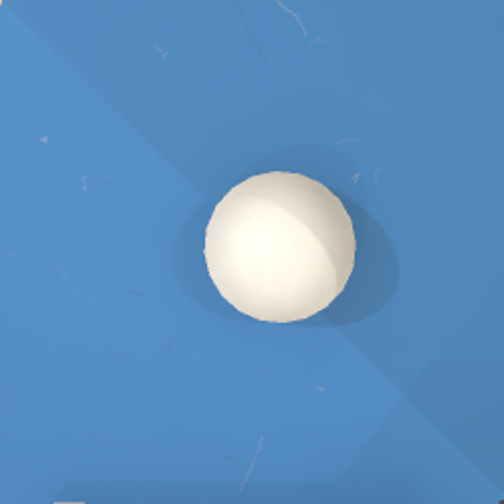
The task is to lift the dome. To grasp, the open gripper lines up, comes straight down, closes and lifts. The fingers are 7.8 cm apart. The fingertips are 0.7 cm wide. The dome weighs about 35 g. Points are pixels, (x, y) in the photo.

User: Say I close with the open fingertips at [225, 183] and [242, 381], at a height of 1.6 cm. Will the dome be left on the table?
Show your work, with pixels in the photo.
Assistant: Way in: clear.
The fingers overlap it by 1.0 cm from their tips.
They meet a corner or a slope.
That's too steep for friction to hold.
Answer: Yes.
